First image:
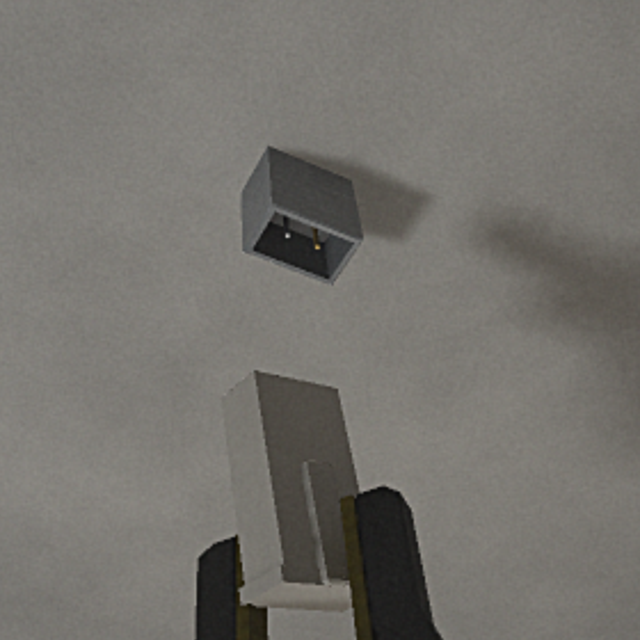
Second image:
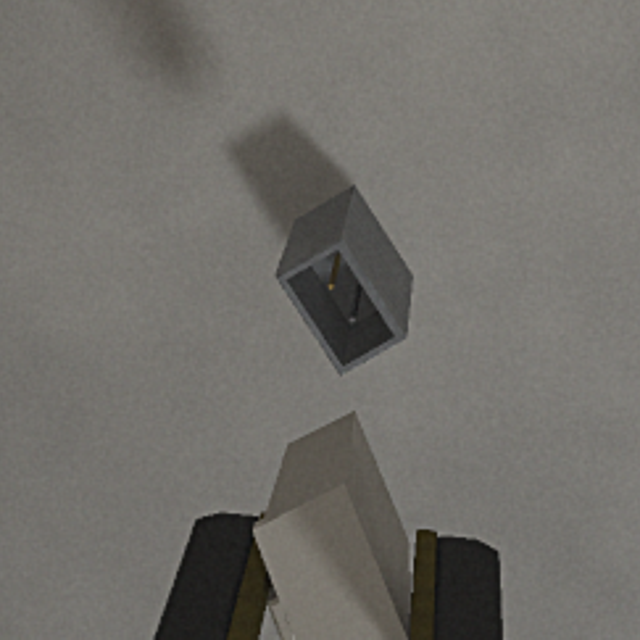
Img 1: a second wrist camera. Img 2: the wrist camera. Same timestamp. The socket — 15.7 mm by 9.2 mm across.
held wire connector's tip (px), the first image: (279, 391)
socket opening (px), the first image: (302, 246)
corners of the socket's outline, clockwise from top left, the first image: (275, 211), (354, 243), (329, 280), (251, 250)
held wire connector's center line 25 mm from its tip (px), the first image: (309, 566)
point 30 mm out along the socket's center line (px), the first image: (315, 364)
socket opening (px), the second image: (340, 308)
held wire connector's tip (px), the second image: (347, 491)
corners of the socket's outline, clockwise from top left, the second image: (285, 279), (338, 249), (395, 336), (342, 366)
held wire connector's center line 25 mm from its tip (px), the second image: (337, 581)
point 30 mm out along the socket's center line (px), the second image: (312, 434)
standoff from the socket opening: 35.6 mm
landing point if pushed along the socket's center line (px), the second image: (373, 328)
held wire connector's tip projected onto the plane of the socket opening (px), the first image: (270, 247)

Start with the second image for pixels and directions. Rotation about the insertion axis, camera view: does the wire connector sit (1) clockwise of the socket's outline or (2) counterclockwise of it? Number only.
1

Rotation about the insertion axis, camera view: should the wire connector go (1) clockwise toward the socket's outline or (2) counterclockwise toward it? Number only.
2

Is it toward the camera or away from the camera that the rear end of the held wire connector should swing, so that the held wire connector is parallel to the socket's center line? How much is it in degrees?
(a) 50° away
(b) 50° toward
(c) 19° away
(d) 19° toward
c

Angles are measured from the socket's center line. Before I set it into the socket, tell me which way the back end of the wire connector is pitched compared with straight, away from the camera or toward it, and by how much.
Toward the camera by 19°

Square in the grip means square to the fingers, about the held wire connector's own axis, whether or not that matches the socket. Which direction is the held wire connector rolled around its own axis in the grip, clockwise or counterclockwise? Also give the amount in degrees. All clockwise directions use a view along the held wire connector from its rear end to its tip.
counterclockwise, 30°

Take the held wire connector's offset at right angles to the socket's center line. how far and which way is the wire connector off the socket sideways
5.3 mm right

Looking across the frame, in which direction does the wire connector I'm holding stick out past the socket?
To the right.

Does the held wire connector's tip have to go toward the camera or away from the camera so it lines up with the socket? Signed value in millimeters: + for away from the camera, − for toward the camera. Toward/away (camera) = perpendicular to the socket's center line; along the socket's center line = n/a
-2.1

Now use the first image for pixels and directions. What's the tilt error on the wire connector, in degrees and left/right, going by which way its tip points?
5° left

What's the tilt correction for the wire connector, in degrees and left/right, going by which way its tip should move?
5° right
